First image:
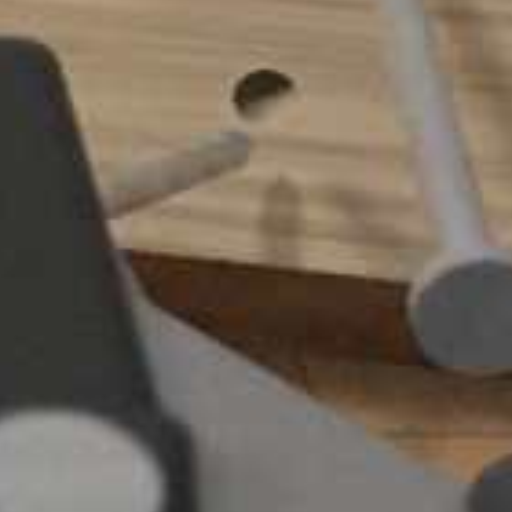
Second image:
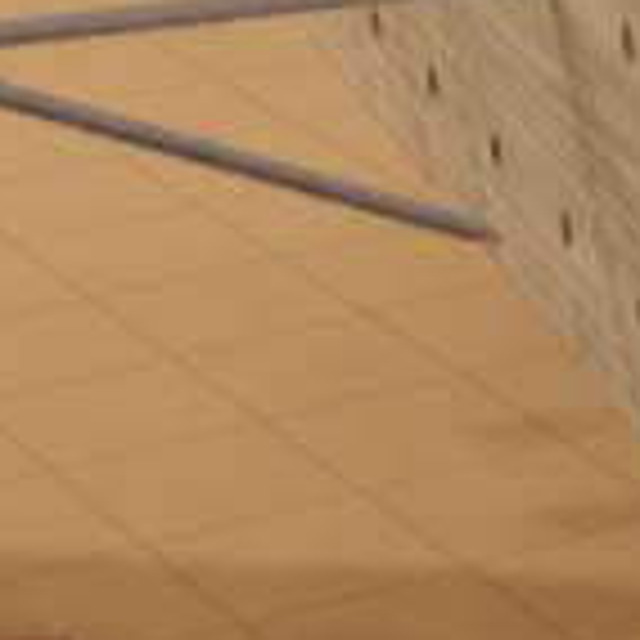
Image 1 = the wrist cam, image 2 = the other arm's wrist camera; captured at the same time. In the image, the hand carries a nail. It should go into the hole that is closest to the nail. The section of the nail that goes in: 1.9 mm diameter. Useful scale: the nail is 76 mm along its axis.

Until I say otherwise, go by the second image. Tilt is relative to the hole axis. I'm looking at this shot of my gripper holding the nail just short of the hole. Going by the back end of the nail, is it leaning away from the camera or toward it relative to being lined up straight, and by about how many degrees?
Away from the camera, 21°
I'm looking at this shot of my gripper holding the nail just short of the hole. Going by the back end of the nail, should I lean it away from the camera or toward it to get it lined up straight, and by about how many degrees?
Toward the camera, 21°
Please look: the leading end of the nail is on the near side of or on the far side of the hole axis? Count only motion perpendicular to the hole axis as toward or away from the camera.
far side
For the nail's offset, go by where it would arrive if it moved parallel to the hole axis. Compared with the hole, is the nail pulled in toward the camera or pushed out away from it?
Pushed out
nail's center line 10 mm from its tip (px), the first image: [176, 171]
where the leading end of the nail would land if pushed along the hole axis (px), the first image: [246, 99]
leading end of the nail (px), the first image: [252, 141]
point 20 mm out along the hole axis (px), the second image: [293, 269]
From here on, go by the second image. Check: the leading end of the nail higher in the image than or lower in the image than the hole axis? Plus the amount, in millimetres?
0.1 mm higher
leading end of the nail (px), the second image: [505, 239]
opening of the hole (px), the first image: [265, 97]
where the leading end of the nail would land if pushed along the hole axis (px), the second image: [563, 231]
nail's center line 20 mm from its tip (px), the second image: [237, 162]
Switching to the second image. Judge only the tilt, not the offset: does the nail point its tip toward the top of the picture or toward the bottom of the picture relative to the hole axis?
down
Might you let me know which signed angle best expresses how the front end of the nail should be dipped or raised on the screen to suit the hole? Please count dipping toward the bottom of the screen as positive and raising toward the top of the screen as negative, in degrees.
-24°
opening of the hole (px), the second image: [566, 232]
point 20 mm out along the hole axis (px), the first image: [300, 318]
